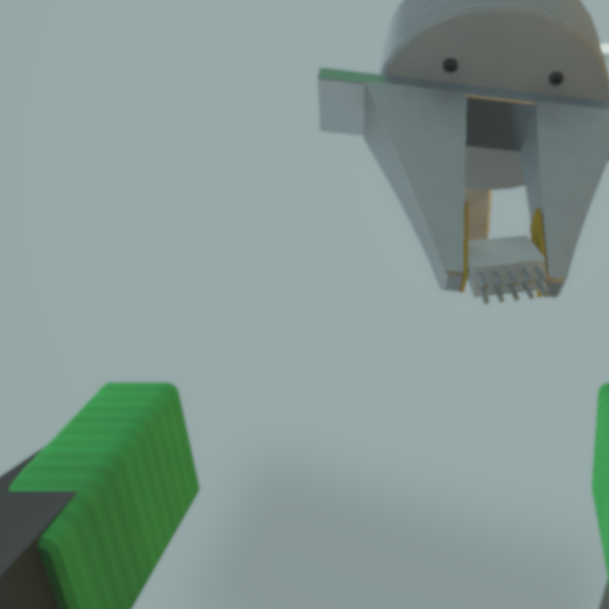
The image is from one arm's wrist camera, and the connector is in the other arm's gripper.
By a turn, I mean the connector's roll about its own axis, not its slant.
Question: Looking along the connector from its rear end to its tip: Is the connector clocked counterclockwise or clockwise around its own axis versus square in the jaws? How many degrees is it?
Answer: 10 deg clockwise
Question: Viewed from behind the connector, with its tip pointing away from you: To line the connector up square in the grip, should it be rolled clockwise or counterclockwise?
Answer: Counterclockwise
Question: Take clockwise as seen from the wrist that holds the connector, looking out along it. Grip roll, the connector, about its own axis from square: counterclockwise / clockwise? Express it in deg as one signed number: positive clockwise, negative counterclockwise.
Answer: 10
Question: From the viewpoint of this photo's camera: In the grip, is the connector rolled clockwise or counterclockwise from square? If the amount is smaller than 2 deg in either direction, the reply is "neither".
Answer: Counterclockwise
